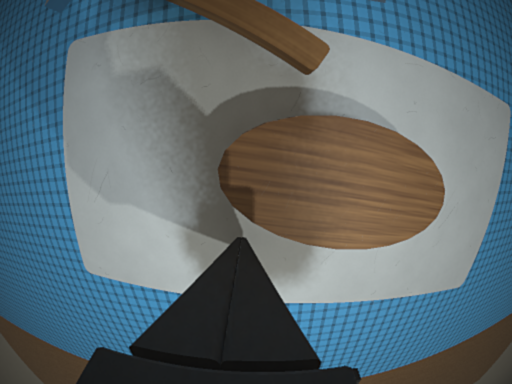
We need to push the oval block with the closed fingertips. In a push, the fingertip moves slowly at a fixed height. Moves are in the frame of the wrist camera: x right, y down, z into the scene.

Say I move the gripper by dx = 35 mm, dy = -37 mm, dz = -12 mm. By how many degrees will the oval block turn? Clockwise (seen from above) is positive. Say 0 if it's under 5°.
10

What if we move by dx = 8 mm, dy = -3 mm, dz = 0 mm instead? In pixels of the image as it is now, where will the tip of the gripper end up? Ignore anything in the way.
(252, 240)
